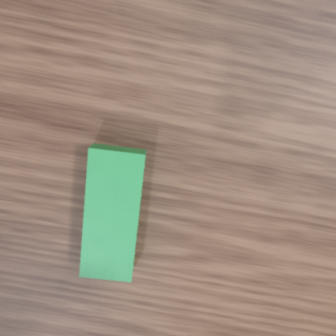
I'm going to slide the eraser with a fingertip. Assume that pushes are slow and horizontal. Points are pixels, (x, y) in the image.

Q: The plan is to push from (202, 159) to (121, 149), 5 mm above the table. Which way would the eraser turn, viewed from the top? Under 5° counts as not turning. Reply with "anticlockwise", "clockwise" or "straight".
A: anticlockwise
